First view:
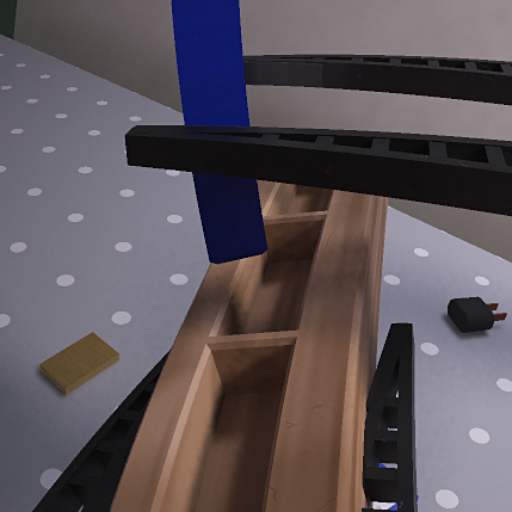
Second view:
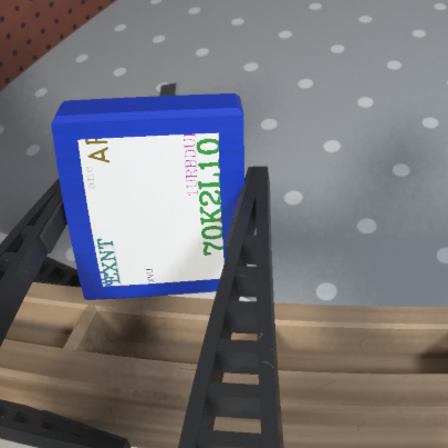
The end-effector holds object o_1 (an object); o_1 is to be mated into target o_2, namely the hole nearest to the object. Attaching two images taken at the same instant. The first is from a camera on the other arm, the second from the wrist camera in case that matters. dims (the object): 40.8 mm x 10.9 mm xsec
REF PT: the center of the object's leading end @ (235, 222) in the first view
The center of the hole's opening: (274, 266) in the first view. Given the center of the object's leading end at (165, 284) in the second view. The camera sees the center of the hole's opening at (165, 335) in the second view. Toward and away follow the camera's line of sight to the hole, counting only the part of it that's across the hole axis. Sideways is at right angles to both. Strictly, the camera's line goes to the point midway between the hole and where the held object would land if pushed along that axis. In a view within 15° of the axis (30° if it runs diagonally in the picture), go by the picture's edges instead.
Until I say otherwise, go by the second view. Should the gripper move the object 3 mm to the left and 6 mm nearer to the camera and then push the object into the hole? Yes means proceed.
No. Tilt the object's tail end 3° to the left, pivoting on its leading end. Twist it 17° clockwise, as seen from its tail end. Then make that move, and slide it straight in.
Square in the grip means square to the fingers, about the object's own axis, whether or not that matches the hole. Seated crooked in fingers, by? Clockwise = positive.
-17°
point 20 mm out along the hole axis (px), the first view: (258, 179)
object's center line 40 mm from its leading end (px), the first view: (210, 25)
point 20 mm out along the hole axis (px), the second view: (150, 271)
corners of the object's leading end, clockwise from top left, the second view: (93, 278), (239, 269), (242, 289), (90, 300)
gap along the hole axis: 11 mm
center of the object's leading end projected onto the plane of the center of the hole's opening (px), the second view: (173, 318)
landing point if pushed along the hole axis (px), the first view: (245, 268)
